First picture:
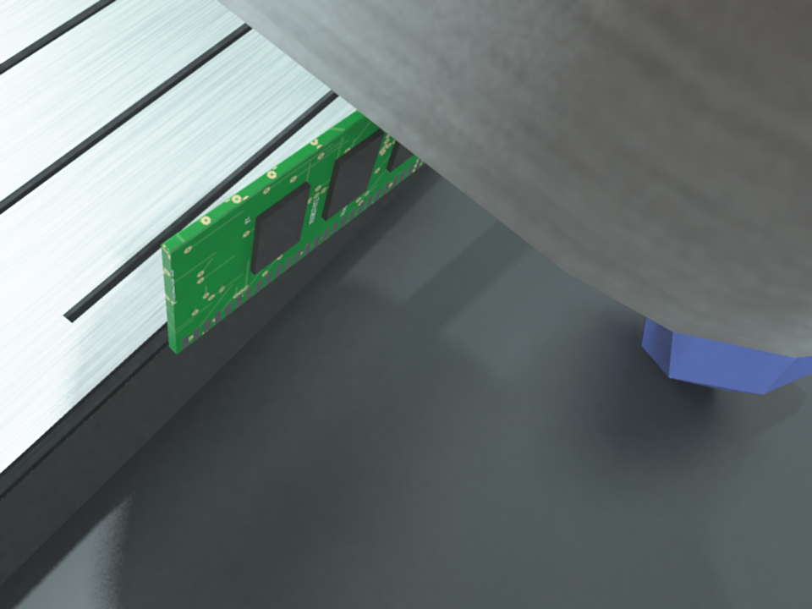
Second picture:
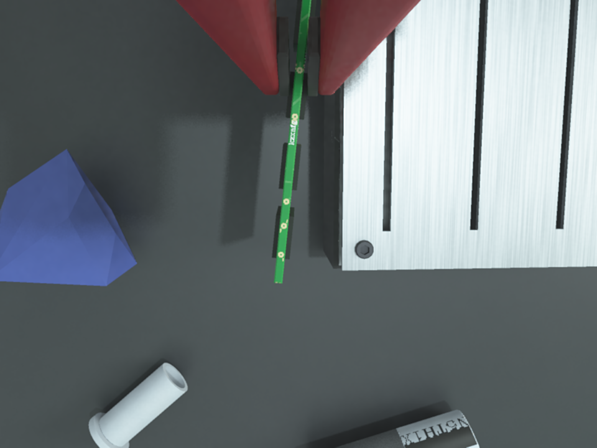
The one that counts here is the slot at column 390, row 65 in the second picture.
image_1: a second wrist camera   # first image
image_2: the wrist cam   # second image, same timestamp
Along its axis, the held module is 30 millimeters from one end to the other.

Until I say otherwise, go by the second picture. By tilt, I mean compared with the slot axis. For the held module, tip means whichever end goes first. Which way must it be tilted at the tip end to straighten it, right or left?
left
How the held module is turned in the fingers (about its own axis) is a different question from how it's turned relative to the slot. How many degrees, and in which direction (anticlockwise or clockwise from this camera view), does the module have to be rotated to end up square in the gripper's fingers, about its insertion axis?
6°, anticlockwise
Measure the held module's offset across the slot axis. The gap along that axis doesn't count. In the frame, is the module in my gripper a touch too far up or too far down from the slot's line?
down
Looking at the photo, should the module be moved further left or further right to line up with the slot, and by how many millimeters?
Further right, 22.7 mm
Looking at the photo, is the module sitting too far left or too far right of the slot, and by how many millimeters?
Too far left, 22.7 mm
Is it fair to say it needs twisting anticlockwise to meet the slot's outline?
Yes
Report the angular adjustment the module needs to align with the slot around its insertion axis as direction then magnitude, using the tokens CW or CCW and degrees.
CCW 6
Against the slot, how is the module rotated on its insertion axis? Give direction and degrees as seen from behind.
Clockwise 6°
